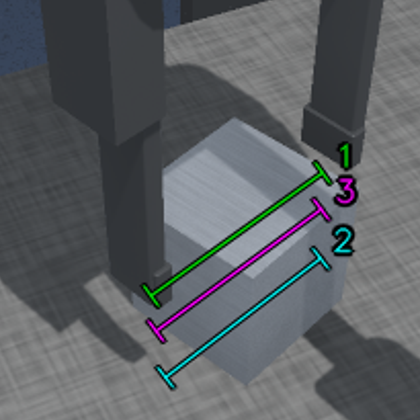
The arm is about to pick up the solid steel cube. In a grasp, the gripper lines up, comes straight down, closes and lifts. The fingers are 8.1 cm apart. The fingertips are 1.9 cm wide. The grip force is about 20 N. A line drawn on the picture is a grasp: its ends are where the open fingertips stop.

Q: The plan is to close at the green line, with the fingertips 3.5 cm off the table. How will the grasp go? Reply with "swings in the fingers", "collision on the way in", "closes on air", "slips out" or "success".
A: success
